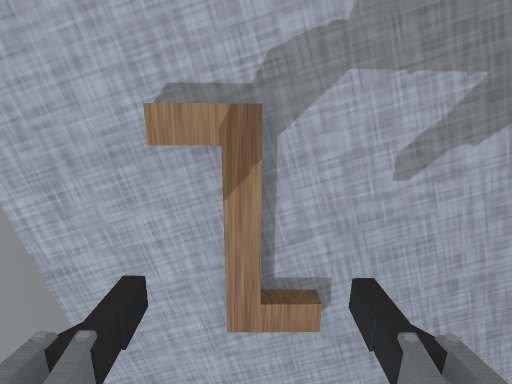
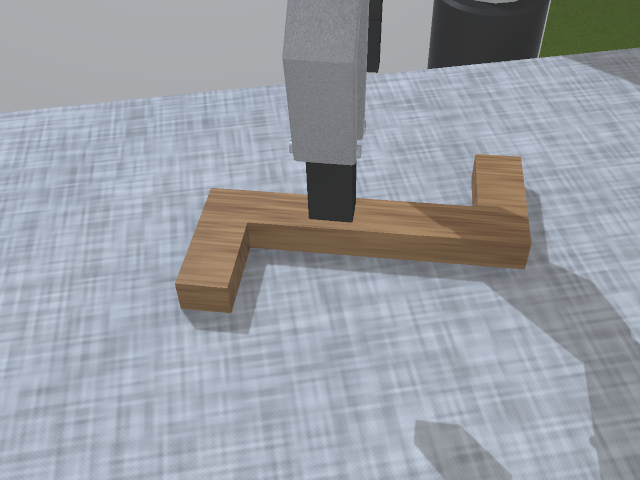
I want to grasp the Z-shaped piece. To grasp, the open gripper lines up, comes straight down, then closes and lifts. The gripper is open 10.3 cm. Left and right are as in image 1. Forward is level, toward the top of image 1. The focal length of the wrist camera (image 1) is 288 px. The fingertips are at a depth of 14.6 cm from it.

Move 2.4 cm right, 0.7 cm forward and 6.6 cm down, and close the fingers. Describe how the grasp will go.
It's held firmly, and lifts cleanly.
